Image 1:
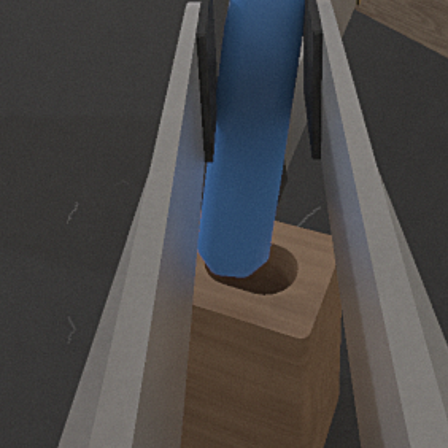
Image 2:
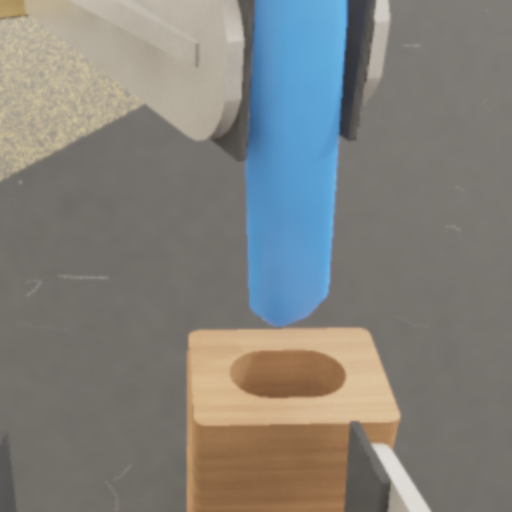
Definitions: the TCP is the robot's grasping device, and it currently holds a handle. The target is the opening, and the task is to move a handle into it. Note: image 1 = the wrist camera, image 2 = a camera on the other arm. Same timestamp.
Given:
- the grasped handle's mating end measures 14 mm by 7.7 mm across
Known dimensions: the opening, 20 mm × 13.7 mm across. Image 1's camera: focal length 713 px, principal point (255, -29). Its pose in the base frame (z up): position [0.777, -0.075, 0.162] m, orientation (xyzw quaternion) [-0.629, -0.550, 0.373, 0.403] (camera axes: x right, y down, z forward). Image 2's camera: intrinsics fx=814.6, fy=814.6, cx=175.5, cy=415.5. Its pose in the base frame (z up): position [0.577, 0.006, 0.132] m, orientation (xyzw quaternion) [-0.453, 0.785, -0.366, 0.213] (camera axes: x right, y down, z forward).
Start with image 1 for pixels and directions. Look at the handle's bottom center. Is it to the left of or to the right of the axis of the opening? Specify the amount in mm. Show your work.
Bottom at (230, 268), opening at (250, 264)
Gap along the axis ≈ 6.7 mm
Pushed straight in, it lands at (232, 293)
Its miss has a component of 20.1 px to the left
Scale that way ≈ 4.92 px/mm
Offset = 20.1 / 4.92 = 4.1 mm
=> 4.1 mm left

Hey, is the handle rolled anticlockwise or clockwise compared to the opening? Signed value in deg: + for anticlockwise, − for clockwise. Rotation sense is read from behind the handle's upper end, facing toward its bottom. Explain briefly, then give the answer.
Across its bottom, its midline runs from (209, 266) to (251, 270)
Matched to the opening, that would run from (211, 260) to (250, 275)
So it's rolled about 22° anticlockwise
=> 22

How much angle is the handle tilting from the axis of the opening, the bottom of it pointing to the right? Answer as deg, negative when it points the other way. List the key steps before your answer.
Bottom at (230, 268)
50 mm back along its center line: (264, 28)
If it were straight, that would be at (218, 42)
The difference has a component of 46.3 px to the right
At about 5.84 px/mm, that's 46.3 / 5.84 = 7.9 mm
Its upper end leans asin(7.9 / 50) = 9° that way, so its bottom points to the left
=> -9

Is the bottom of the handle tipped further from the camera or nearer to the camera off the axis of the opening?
Nearer

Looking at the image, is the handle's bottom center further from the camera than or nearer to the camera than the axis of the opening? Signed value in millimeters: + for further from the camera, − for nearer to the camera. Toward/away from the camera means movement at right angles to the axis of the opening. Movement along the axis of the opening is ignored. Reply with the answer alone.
-7.3
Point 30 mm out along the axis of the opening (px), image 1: (246, 145)
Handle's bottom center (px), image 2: (288, 313)
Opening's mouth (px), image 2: (287, 373)
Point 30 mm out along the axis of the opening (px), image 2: (304, 210)
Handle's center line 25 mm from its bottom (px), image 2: (290, 191)
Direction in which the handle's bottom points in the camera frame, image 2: [0.09, 0.64, 0.77]
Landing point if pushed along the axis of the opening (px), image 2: (285, 345)

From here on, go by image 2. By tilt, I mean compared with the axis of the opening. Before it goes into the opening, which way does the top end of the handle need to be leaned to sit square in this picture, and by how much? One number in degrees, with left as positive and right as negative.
-3°

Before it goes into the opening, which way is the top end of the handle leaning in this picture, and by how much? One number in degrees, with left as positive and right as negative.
3°
